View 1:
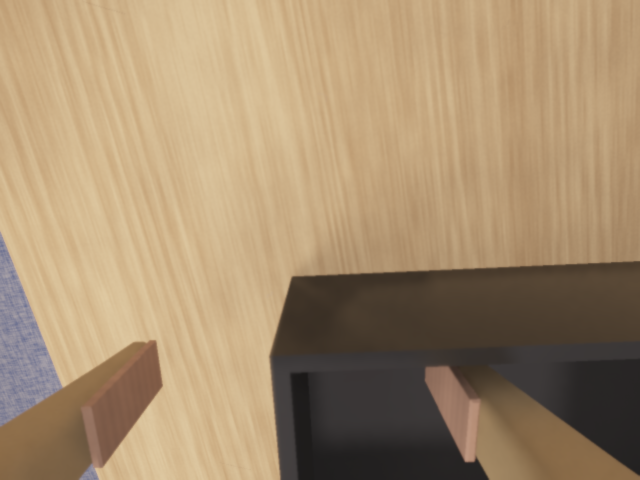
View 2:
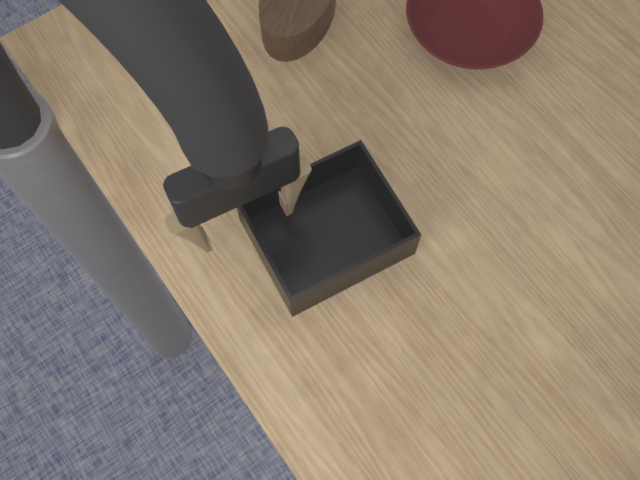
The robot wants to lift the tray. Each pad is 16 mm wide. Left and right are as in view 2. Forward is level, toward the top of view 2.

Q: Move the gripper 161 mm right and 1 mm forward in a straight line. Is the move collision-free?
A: No
